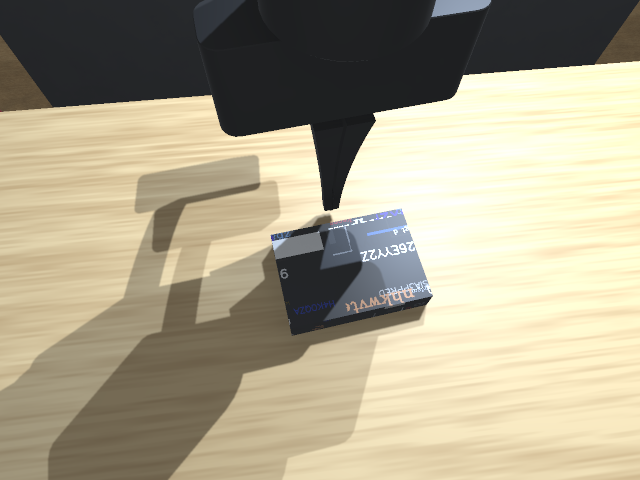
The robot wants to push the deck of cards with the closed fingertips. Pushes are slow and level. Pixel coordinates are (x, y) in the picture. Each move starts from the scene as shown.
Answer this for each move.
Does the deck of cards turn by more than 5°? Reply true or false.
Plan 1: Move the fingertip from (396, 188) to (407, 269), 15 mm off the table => true
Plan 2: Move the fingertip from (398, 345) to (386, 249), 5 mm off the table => true
